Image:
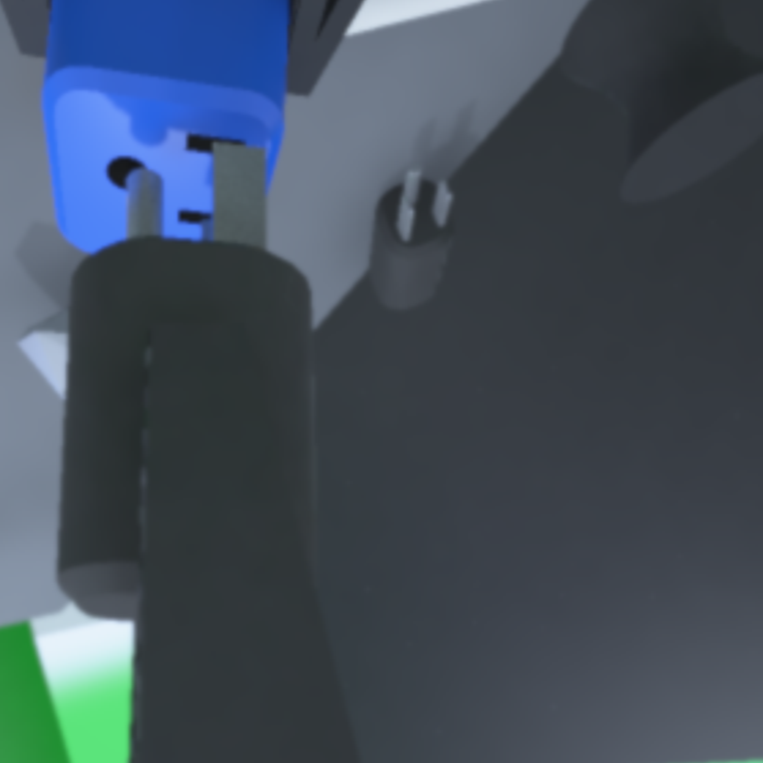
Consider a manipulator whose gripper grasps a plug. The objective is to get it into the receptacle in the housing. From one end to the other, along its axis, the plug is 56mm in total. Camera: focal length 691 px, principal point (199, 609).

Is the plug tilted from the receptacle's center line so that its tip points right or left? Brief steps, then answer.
Tip at (191, 184)
10 mm back along its center line: (190, 253)
If it were straight, that would be at (187, 253)
The difference has a component of 3.2 px right
At about 7.94 px/mm, that's 3.2 / 7.94 = 0.4 mm
Its tail end leans asin(0.4 / 10) = 2° that way, so its tip points left
Final answer: Left
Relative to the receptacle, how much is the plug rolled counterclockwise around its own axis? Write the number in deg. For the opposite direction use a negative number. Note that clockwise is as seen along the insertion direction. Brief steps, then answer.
Across its tip, its midline runs from (127, 178) to (254, 190)
Matched to the receptacle, that would run from (127, 178) to (254, 190)
So it's rolled about 0°
Final answer: 0
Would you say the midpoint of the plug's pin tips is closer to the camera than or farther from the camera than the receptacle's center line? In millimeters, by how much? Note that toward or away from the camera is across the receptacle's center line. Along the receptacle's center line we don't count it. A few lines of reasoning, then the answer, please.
Tip at (191, 184), receptacle at (171, 179)
Gap along the axis ≈ 3.8 mm
Pushed straight in, it lands at (193, 158)
Its miss has a component of 23.1 px closer to the camera
Scale that way ≈ 6.06 px/mm
Offset = 23.1 / 6.06 = 3.8 mm
Final answer: Closer, 3.8 mm
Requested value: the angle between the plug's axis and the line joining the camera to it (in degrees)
48°
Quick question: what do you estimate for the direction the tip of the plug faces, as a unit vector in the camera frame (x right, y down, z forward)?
[0.01, -0.98, 0.18]
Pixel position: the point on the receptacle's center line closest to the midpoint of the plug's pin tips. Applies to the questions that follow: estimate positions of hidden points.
(170, 204)
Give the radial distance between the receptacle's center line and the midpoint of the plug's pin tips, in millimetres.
4.6 mm
